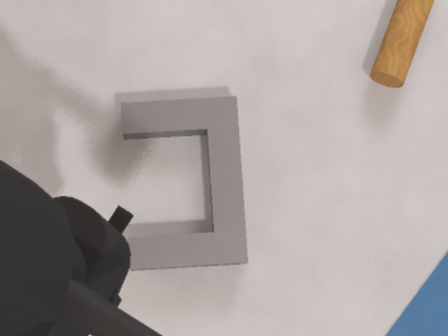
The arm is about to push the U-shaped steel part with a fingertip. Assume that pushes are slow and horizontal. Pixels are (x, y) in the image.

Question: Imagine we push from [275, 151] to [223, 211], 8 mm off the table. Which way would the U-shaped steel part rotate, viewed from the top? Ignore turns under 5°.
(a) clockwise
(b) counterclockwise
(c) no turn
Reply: a
